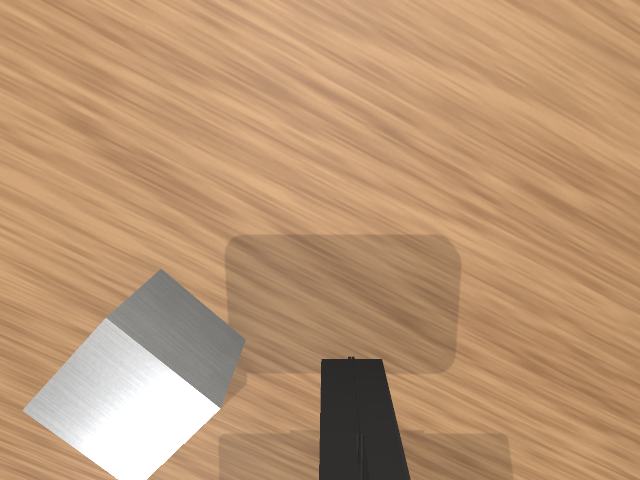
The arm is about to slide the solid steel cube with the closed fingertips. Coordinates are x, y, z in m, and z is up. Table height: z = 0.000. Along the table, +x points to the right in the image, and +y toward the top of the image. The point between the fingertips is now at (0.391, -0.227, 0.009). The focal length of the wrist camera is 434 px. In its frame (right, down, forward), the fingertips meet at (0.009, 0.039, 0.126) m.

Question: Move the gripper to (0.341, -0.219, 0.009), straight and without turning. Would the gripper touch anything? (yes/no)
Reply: yes

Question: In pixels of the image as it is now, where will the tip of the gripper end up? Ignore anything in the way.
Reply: (179, 352)

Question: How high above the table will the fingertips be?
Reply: 0.009 m

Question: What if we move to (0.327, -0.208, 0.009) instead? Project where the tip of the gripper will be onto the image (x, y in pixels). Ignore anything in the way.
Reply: (126, 316)

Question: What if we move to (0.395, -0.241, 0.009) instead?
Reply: (366, 417)

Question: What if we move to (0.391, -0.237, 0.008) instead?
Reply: (350, 403)

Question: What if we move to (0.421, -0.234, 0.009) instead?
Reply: (455, 399)

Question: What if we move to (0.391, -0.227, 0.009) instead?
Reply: (351, 377)
